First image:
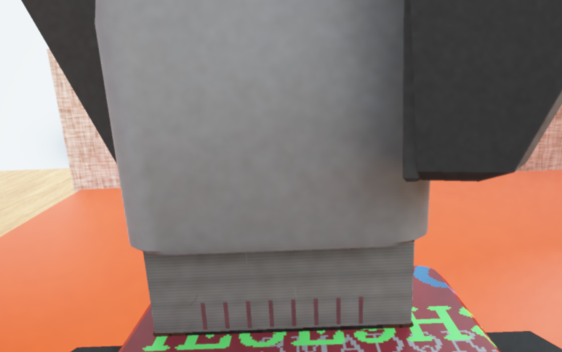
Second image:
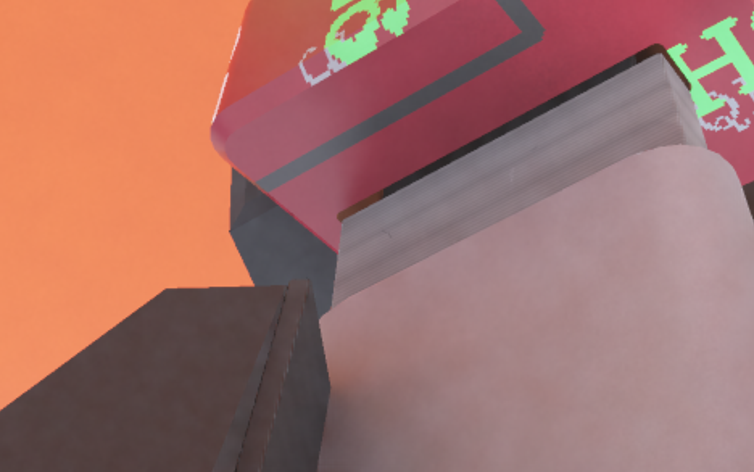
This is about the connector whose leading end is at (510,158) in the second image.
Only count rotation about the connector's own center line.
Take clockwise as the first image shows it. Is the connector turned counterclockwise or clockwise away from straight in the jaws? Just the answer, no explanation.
Counterclockwise

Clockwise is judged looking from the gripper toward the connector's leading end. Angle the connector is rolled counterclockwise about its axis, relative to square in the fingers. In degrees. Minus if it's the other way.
31.4

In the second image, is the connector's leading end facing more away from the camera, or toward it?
Away
